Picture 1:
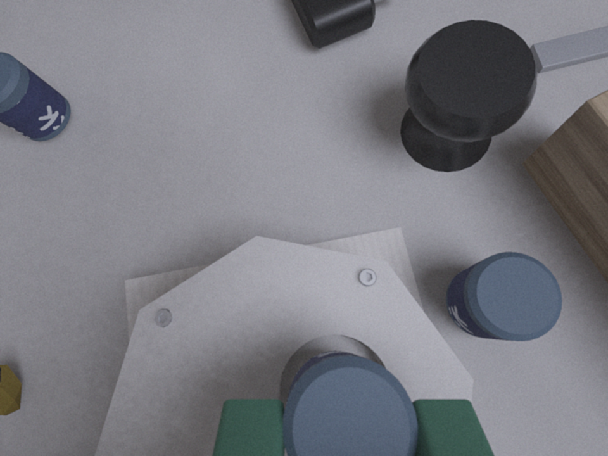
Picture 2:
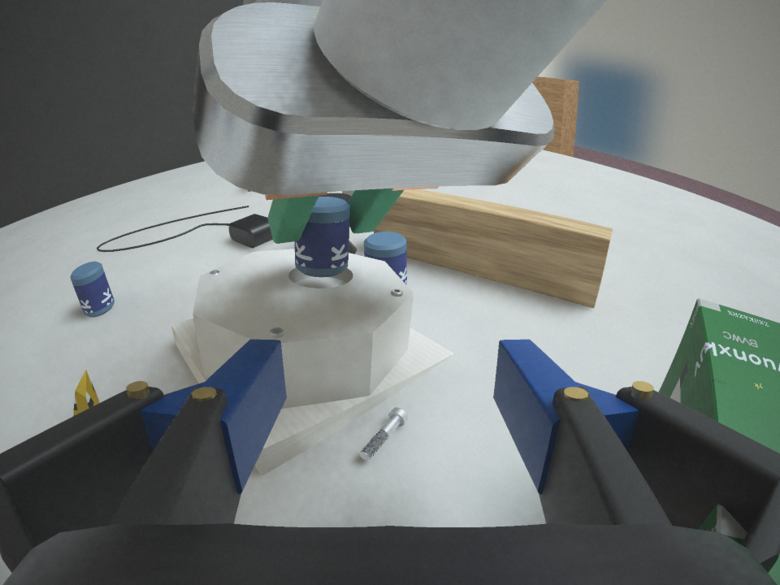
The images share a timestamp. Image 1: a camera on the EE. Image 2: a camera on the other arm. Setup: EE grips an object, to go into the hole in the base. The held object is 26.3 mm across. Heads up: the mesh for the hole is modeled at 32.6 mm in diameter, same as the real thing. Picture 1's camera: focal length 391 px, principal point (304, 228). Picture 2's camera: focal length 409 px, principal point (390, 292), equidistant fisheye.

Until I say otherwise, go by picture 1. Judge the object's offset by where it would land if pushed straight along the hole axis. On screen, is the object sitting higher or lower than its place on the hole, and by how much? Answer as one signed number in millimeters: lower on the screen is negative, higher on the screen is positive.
-1 mm

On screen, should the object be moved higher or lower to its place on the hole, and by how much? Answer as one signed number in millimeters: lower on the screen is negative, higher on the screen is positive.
+1 mm
